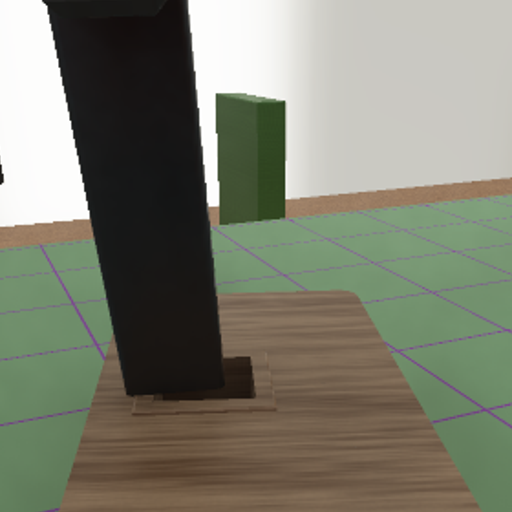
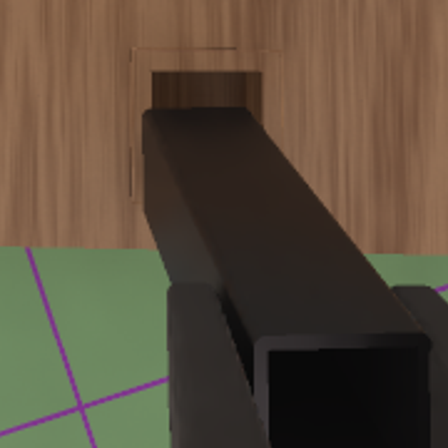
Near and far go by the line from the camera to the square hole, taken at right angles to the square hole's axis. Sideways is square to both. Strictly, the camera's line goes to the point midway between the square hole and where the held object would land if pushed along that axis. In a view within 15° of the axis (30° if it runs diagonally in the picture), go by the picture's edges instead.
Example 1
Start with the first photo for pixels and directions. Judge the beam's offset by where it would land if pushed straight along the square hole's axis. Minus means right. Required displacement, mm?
-5.8 mm
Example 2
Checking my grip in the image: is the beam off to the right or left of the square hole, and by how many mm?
Left, 5.8 mm
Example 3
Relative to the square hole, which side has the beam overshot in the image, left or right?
Left
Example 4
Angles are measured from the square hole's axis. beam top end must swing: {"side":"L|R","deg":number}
{"side":"R","deg":3}
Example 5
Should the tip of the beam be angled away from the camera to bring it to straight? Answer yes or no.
no
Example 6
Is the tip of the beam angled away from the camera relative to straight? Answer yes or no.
yes
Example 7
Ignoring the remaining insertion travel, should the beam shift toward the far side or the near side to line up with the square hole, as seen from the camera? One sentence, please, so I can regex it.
It should shift toward the near side.
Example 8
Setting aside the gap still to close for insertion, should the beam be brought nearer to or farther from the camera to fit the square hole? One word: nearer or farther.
nearer
